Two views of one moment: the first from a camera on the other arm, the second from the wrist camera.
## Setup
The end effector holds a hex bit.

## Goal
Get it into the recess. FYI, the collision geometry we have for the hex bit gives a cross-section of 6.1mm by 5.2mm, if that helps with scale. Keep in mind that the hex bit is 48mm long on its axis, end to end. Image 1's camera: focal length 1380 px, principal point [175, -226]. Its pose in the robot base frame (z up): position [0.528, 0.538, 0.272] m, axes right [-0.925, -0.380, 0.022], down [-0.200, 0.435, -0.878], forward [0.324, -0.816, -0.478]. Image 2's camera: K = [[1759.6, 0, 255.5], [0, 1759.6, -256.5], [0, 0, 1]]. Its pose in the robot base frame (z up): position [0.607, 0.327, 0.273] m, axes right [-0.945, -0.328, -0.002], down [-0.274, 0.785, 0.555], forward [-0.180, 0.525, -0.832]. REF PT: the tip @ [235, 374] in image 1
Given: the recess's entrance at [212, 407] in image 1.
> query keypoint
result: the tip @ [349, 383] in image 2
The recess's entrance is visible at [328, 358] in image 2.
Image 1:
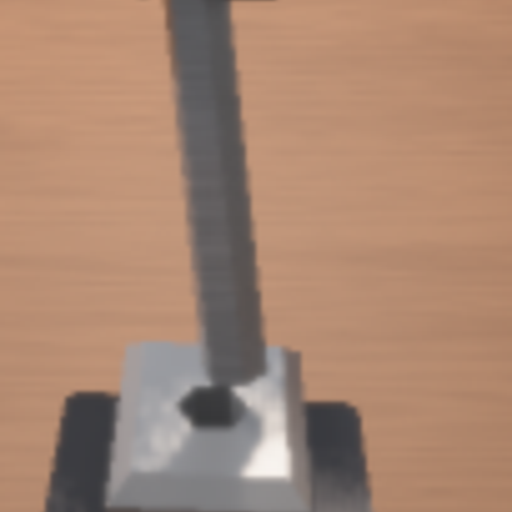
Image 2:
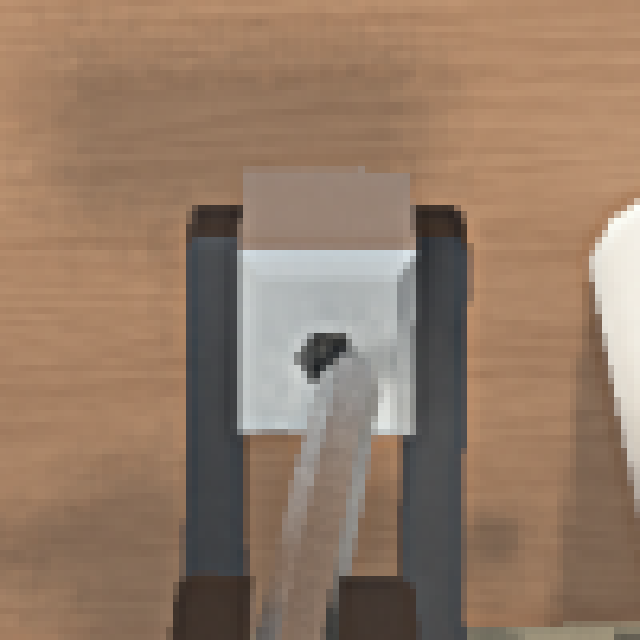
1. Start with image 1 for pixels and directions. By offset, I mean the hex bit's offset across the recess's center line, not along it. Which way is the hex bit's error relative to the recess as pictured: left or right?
Right
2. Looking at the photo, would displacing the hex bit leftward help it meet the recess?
Yes
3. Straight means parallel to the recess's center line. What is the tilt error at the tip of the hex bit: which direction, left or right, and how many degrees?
Right, 7°
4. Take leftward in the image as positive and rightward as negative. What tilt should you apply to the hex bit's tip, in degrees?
7°
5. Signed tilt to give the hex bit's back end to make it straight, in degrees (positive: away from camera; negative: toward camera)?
-11°
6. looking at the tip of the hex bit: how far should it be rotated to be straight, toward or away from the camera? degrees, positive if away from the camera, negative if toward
+11°
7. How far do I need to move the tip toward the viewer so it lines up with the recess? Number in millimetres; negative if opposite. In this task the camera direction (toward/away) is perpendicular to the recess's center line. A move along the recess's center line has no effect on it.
-0.1
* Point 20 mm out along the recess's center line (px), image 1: [217, 204]
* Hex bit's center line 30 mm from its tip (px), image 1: [200, 39]
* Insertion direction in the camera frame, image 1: [-0.02, 0.98, 0.22]
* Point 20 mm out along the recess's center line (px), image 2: [332, 507]
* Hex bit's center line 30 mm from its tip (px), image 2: [312, 565]
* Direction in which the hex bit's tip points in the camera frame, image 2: [0.15, -0.12, 0.98]
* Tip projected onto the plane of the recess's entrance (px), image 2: [348, 359]
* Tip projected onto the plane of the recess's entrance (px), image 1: [234, 409]
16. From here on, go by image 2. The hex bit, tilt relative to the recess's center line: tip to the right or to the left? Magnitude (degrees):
Right, 7°
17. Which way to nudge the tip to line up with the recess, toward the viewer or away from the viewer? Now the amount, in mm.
Toward, 0.2 mm
